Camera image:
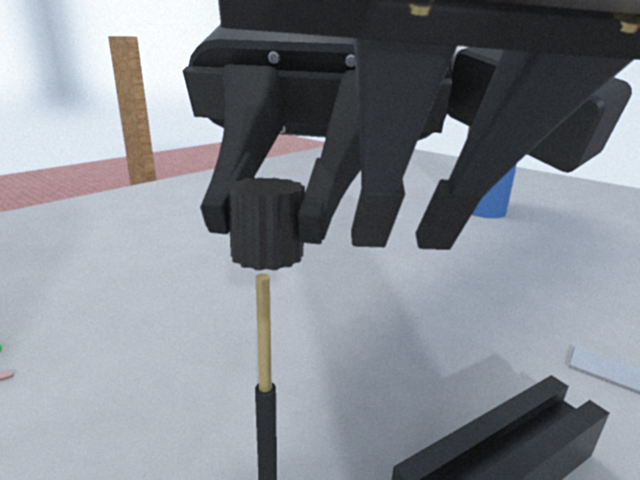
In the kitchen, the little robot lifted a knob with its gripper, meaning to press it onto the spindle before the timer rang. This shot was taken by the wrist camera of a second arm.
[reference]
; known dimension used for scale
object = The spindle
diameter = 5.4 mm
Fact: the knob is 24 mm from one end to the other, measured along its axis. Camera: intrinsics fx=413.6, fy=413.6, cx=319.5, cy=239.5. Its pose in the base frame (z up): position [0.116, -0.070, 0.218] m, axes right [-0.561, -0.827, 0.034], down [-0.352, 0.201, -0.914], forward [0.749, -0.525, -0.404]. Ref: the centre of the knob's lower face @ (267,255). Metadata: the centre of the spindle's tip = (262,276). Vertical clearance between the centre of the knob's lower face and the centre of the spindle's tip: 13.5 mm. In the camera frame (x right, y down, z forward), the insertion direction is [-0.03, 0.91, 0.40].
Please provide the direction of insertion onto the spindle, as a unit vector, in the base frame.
[0.00, 0.00, -1.00]
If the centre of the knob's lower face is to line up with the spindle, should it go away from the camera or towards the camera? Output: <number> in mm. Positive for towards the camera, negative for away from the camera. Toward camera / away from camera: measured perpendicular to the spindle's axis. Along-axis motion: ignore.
-9.8
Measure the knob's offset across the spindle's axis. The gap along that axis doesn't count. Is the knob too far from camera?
No
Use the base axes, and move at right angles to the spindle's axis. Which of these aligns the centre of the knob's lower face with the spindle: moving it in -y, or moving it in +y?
-y
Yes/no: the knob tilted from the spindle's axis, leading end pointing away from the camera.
No
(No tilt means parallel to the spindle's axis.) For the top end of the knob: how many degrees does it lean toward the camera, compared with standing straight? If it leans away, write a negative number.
-3°
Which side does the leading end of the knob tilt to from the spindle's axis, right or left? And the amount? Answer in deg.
0°
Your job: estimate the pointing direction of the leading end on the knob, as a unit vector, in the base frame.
[-0.04, 0.03, -1.00]
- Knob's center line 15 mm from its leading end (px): (266,212)
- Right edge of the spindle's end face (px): (270,276)
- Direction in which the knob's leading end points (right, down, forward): [-0.04, 0.93, 0.36]
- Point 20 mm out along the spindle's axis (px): (261,226)
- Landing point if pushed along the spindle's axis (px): (268,290)
